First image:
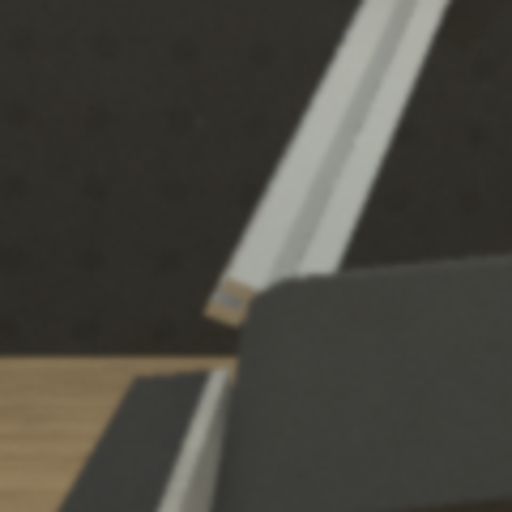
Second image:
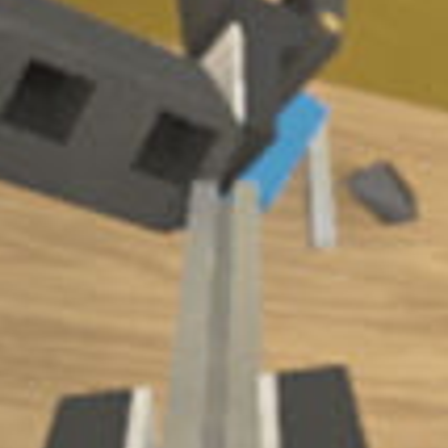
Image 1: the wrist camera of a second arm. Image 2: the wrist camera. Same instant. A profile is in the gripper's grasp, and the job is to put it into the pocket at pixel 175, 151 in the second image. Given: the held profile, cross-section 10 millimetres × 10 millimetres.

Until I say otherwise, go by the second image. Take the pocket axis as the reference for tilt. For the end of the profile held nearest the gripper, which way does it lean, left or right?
left
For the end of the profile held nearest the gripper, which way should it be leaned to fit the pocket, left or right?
right
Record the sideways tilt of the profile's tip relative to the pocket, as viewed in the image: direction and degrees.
Right, 13.0°
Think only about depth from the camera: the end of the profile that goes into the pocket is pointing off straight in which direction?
Away from the camera
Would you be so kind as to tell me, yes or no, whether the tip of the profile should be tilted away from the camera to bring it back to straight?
No
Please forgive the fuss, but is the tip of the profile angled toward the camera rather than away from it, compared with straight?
No
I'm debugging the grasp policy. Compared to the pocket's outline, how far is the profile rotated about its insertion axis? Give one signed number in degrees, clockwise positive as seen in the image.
-28.5°
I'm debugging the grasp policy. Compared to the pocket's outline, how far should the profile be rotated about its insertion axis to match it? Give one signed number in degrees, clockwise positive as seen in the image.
28.5°
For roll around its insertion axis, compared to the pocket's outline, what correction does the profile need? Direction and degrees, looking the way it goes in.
Clockwise 28.5°
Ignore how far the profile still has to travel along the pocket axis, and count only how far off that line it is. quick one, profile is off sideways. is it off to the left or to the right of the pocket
to the right
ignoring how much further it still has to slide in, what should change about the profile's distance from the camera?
make it closer
